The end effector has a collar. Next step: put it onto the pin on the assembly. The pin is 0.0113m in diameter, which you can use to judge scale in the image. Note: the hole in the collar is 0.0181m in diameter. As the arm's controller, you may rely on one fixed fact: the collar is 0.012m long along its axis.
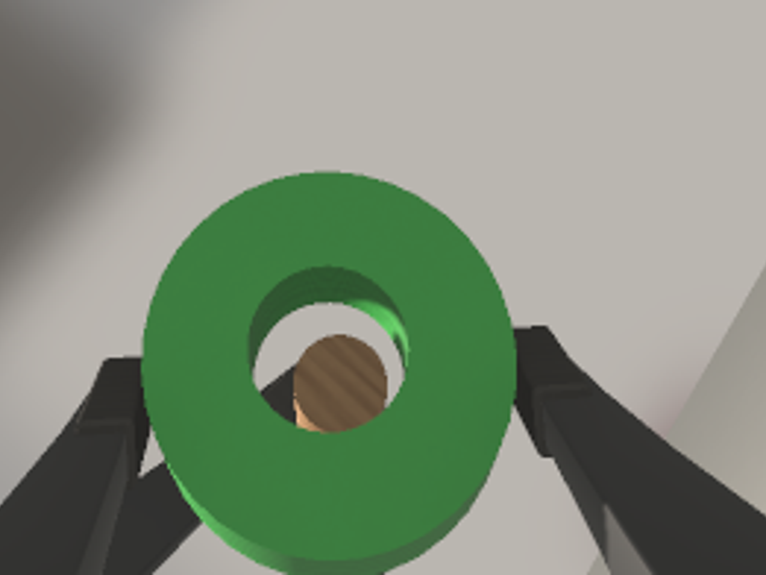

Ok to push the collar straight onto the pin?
Yes. It's lined up and straight, so guide it straight on.
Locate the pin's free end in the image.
[340, 382]
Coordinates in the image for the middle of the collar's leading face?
[328, 378]
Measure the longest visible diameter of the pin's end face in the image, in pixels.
99
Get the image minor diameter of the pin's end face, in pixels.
94
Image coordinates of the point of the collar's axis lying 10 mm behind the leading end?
[327, 351]
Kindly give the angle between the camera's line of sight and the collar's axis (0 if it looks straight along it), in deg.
16
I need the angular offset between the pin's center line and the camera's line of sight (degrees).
16
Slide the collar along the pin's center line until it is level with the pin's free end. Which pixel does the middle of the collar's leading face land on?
[328, 379]
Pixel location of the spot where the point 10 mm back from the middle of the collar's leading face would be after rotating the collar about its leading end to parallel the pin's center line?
[327, 351]
